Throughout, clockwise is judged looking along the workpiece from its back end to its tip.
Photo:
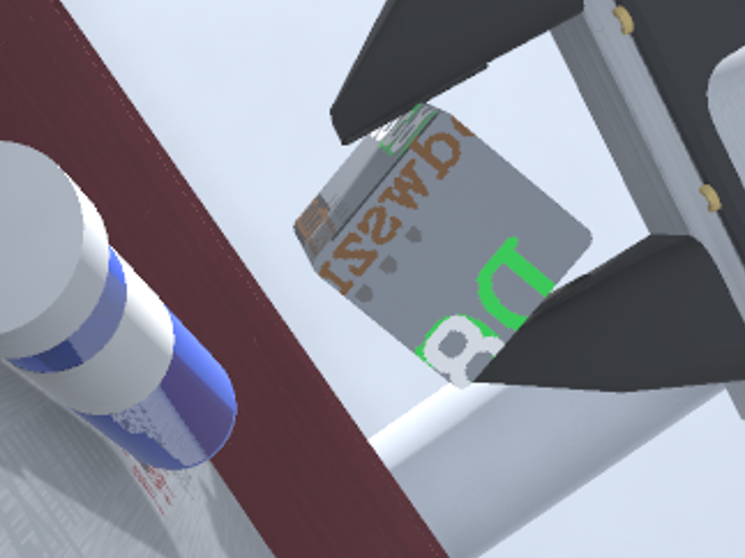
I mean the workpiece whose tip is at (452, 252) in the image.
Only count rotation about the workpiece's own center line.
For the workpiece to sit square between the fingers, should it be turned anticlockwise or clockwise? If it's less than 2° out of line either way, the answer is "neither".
Anticlockwise
